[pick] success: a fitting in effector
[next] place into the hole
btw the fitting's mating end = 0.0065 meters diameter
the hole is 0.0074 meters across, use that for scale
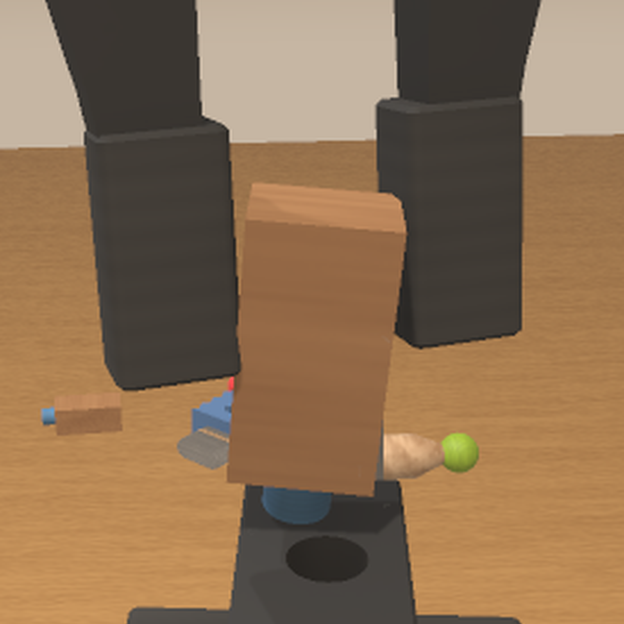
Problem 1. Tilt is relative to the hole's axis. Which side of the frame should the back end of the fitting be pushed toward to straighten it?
Left
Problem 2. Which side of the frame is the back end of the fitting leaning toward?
Right
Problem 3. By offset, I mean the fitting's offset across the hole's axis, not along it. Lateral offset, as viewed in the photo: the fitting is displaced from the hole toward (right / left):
Left
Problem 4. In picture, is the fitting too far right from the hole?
No
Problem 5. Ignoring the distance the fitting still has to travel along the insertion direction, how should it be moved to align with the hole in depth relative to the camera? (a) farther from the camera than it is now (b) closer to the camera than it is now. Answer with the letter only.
b
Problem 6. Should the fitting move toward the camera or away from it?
toward
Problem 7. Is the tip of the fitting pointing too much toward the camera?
No
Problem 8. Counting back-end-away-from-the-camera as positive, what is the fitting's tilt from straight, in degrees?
-2 degrees
